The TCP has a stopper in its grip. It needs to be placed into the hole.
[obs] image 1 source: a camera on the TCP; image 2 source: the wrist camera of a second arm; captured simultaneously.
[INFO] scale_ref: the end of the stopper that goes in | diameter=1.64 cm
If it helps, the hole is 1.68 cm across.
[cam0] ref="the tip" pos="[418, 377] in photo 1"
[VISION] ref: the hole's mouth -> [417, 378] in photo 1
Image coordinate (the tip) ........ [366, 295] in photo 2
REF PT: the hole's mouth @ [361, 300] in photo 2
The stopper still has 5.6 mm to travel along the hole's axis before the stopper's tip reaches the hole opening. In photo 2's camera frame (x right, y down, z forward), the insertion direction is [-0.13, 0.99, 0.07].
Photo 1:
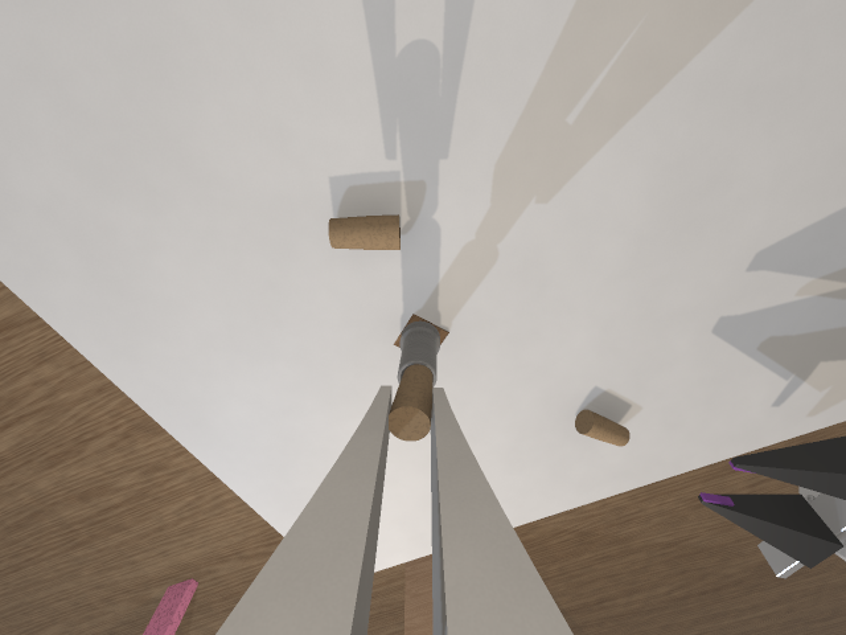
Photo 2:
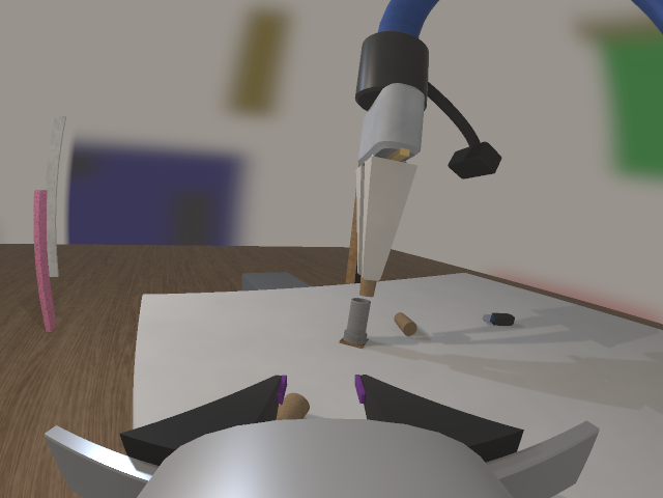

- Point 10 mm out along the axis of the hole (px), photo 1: [416, 390]
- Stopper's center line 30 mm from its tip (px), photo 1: [410, 418]
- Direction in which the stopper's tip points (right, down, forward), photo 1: [0.08, -0.42, 0.91]
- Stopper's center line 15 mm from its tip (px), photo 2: [368, 280]
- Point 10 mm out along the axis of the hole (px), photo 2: [362, 290]
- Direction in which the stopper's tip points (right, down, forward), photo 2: [-0.13, 0.99, 0.00]
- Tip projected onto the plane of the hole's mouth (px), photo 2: [365, 300]
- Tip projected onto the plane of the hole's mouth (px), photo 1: [418, 370]

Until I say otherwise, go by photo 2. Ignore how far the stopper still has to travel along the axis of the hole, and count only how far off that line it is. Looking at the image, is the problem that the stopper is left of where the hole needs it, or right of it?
It's right of it.

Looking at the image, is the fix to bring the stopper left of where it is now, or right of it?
The fix is to bring it left.

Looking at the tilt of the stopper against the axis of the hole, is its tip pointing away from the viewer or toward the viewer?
Toward
